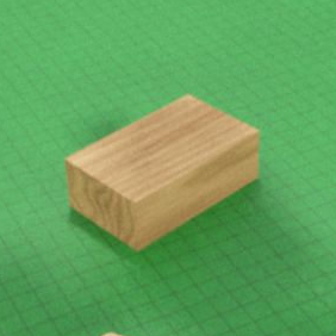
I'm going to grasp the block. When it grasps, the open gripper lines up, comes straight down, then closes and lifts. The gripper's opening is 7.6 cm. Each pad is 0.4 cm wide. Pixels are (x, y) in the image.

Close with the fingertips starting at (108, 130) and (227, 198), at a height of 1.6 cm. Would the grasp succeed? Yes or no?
Yes
